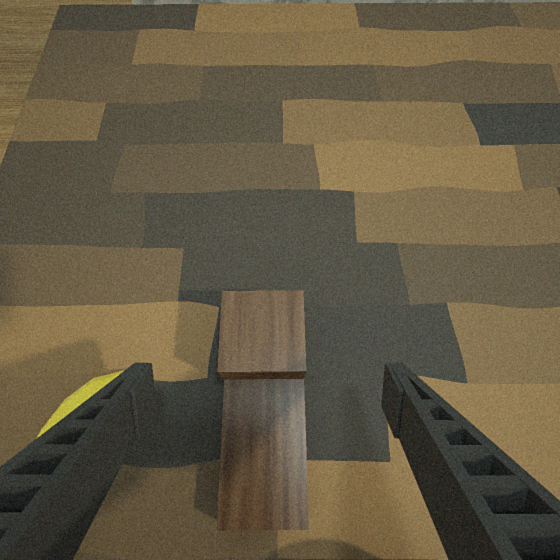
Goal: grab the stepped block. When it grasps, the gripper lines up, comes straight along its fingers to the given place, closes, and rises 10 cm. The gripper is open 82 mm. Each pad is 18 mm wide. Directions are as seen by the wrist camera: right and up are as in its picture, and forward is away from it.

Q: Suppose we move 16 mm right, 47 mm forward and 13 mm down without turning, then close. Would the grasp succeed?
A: Yes

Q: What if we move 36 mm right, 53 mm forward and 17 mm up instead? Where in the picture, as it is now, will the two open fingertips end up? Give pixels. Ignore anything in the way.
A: [261, 320] and [426, 320]

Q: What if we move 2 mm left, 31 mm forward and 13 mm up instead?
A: [173, 336] and [359, 336]

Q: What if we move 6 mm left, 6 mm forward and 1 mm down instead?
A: [144, 383] and [363, 383]

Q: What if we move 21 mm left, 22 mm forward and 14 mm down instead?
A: [120, 405] and [317, 405]

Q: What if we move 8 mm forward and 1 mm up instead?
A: [161, 375] and [377, 376]

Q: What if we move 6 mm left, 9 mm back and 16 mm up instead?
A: [127, 345] and [372, 345]

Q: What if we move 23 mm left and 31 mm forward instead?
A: [124, 365] and [310, 365]
